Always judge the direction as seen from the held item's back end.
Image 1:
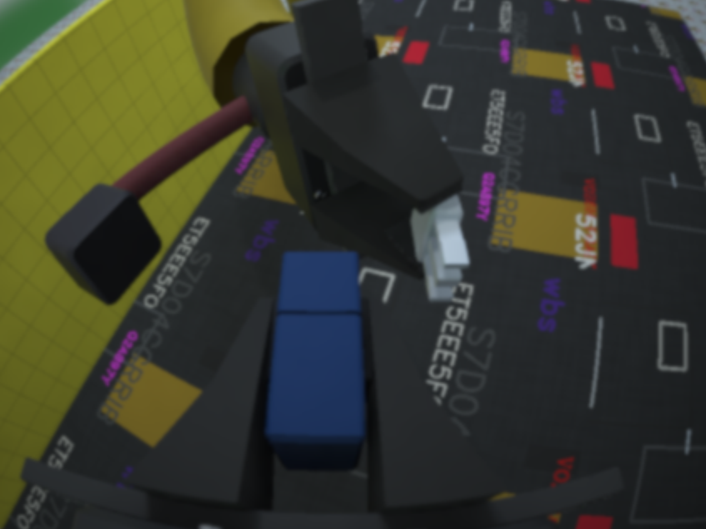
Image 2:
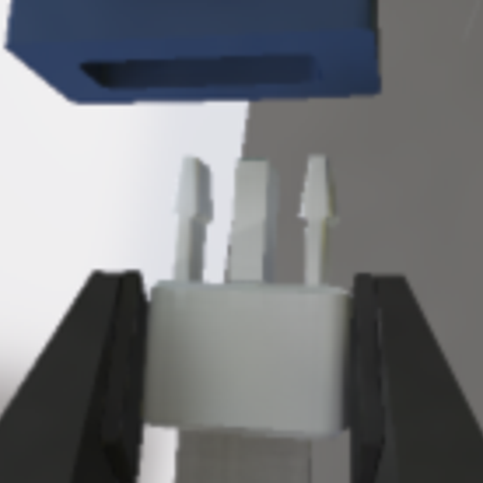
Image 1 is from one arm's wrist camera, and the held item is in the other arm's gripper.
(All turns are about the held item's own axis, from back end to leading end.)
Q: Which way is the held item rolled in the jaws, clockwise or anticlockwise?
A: Anticlockwise
